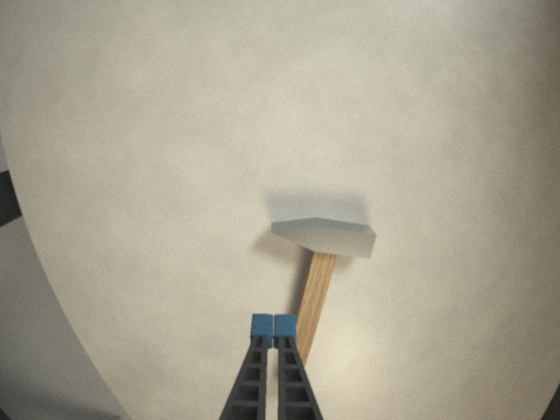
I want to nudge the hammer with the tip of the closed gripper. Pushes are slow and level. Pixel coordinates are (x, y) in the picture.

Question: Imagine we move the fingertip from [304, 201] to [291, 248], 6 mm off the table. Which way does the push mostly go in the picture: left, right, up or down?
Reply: down

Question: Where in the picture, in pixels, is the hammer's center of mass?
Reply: [327, 250]

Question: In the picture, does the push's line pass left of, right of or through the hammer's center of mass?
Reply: Left of it

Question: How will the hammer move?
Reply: It slides, and turns counterclockwise by about 35° (seen from above).
